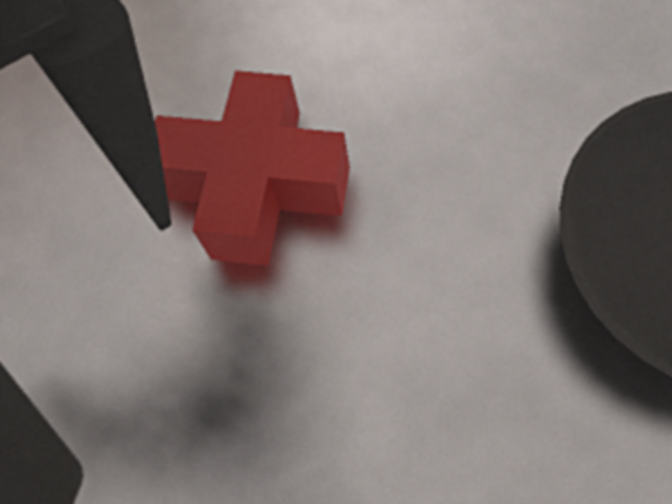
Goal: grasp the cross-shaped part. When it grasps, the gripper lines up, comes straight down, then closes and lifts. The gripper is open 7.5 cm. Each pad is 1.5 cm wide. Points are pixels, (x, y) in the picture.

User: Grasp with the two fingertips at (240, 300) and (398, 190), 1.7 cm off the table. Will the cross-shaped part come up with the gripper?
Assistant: No
